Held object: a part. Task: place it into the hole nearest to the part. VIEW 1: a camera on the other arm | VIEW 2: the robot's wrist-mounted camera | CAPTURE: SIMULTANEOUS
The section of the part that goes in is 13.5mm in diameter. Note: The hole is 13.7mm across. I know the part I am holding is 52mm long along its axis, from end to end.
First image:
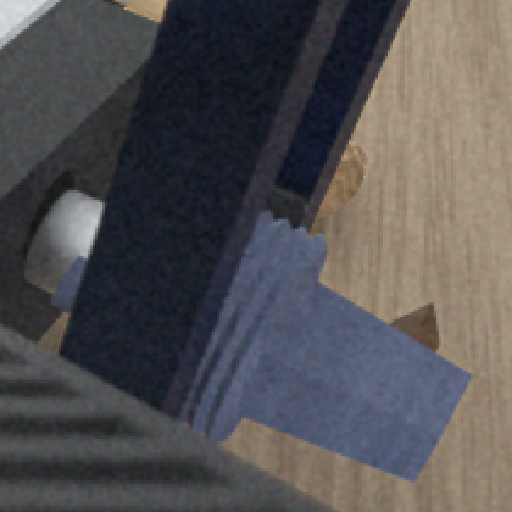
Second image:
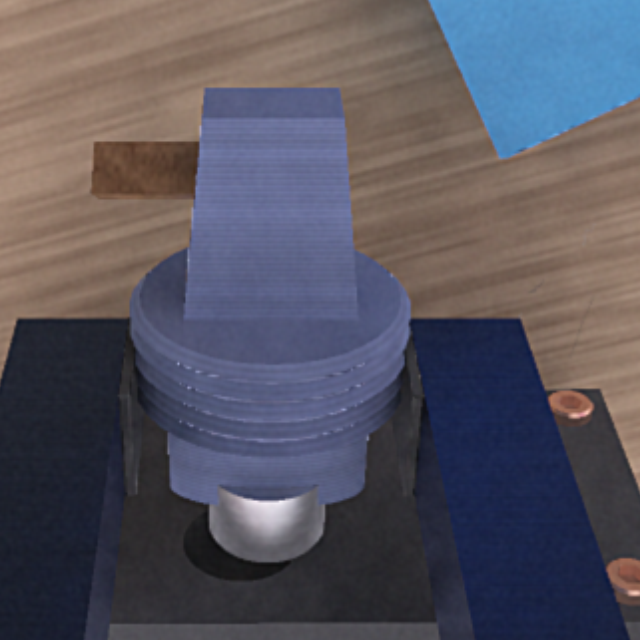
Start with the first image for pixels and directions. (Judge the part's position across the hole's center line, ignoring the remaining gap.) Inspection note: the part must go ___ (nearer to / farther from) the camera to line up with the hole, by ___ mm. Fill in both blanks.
Farther from, 1.9 mm
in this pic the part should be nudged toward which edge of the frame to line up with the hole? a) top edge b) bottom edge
a
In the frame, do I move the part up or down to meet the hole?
up
